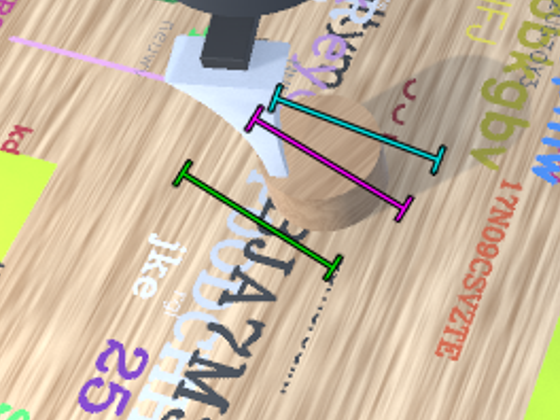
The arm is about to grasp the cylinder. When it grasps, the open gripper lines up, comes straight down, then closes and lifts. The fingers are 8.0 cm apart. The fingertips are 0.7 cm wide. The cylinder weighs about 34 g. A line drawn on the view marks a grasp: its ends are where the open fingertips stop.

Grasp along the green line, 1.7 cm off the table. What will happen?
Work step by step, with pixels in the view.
Open fingertips: (182, 173) and (333, 267)
Way in: clear.
Between the pads: nothing. They close 0.9 cm to the side of it.
Answer: The fingers miss it, and close on air.
